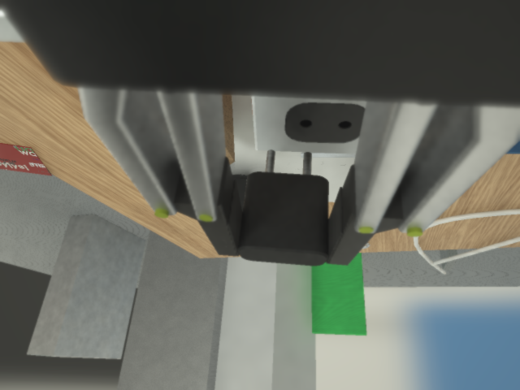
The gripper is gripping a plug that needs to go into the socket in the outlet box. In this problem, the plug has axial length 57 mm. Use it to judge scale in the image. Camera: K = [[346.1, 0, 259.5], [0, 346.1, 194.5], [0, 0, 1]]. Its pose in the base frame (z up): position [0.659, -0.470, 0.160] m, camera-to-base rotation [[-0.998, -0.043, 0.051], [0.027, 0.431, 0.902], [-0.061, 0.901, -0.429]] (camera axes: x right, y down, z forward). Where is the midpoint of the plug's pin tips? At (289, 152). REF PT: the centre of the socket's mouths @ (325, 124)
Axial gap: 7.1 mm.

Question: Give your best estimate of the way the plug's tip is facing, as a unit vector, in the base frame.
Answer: [-0.03, 0.03, -1.00]

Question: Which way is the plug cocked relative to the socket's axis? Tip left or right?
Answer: Right

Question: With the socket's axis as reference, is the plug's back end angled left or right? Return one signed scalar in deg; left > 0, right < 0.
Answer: 2

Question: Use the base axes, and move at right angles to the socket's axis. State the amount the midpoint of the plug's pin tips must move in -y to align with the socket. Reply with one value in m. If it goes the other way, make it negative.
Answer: 0.0152

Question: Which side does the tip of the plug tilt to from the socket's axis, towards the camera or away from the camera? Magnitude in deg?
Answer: Away, 2 degrees

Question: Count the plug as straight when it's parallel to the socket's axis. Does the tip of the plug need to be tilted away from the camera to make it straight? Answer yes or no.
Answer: no

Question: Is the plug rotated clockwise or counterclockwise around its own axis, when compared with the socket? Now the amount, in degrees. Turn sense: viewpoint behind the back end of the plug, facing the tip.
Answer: Counterclockwise, 1 degree

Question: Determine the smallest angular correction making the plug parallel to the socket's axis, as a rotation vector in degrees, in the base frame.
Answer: [-2, -2, 0]

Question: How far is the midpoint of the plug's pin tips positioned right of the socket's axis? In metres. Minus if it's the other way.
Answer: -0.0179

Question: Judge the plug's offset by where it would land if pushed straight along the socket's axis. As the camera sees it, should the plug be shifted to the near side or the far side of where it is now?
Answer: the near side

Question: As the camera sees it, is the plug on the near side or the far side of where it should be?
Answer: the far side
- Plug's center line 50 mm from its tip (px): (283, 243)
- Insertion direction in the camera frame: [0.06, -0.90, 0.43]
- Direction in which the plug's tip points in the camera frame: [0.10, -0.89, 0.45]
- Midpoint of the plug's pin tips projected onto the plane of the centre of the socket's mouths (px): (289, 141)
